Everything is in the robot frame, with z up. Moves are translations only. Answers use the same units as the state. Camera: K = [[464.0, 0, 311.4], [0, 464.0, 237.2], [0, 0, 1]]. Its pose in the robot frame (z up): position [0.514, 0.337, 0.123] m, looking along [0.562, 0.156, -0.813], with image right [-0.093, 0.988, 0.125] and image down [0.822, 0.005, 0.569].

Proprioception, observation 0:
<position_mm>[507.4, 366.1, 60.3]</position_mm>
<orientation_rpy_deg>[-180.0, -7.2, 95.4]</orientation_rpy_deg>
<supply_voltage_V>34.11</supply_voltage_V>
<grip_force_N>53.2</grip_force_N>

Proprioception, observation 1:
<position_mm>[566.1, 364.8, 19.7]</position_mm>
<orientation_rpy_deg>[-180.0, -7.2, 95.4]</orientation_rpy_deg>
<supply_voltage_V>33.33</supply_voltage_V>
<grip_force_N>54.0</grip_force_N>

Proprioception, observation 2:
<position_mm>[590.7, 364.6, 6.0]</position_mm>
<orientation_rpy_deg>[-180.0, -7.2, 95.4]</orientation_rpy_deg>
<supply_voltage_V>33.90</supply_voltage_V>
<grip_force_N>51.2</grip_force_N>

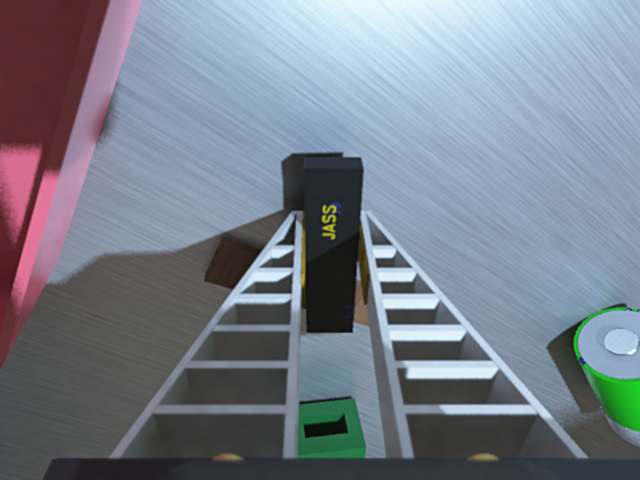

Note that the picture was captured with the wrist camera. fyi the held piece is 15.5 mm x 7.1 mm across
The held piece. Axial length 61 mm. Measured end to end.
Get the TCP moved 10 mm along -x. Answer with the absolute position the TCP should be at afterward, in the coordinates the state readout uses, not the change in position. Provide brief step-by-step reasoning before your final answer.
Now at [590.7, 364.6, 6.0]
Move by [-10.0, 0.0, 0.0]
x: 590.7 - 10.0 = 580.7
y: 364.6 + 0.0 = 364.6
z: 6.0 + 0.0 = 6.0
=> [580.7, 364.6, 6.0]
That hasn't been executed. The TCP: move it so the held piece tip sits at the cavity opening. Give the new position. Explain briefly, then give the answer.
Now at [590.7, 364.6, 6.0]
Move by [56.8, 4.8, 0.4]
x: 590.7 + 56.8 = 647.5
y: 364.6 + 4.8 = 369.4
z: 6.0 + 0.4 = 6.4
=> [647.5, 369.4, 6.4]
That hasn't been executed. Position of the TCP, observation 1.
[566.1, 364.8, 19.7]
